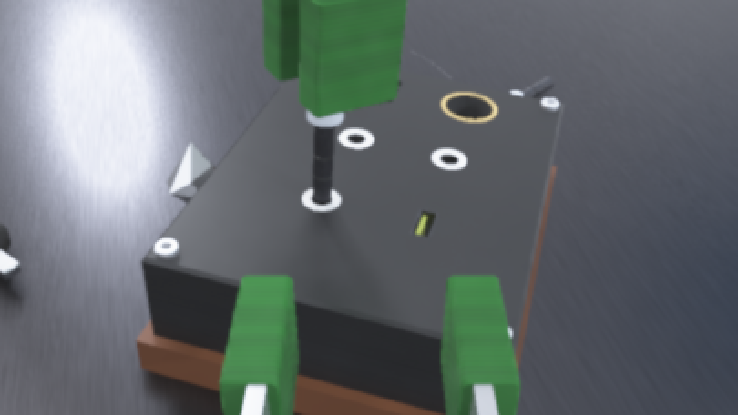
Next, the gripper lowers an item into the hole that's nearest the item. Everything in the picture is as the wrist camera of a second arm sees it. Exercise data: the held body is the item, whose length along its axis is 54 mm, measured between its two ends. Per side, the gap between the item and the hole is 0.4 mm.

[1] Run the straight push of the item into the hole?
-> Yes. It's lined up and straight, so slide it straight in.
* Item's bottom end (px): (321, 198)
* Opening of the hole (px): (321, 199)
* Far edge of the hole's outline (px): (321, 192)
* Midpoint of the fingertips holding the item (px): (329, 82)
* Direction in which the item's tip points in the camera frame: [-0.07, 0.74, 0.67]
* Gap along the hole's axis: 1 mm
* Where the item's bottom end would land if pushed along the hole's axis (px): (321, 199)
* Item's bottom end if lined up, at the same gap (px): (321, 197)
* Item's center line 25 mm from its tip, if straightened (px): (324, 131)
